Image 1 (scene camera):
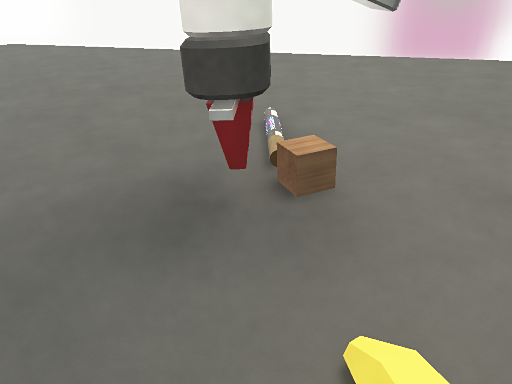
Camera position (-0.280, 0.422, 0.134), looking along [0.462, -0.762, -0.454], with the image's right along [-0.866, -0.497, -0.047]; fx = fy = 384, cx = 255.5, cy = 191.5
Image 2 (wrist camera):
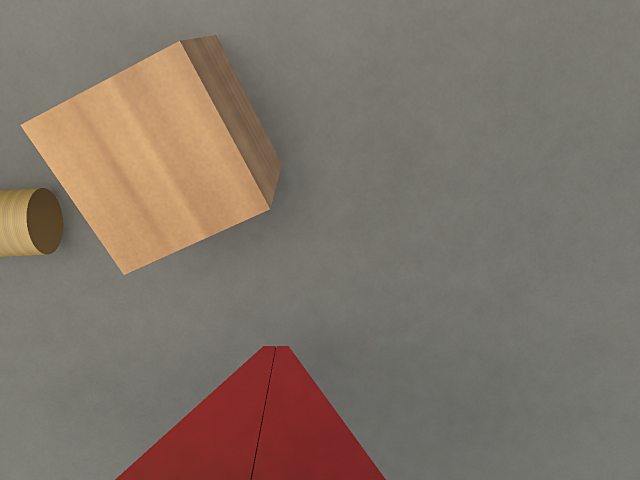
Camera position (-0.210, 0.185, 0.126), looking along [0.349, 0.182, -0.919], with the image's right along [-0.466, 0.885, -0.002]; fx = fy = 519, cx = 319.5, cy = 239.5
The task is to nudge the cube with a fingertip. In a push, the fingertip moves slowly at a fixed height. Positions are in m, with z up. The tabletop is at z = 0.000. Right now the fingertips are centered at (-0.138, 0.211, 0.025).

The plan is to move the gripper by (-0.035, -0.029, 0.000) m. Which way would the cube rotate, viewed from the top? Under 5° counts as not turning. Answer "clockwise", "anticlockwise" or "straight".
anticlockwise

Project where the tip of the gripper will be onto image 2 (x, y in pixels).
(225, 185)

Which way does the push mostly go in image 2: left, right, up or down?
up

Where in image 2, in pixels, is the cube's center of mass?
(172, 147)

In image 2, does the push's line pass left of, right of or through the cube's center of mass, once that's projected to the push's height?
Right of it

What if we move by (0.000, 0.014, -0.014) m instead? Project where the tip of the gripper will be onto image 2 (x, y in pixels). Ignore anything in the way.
(330, 353)
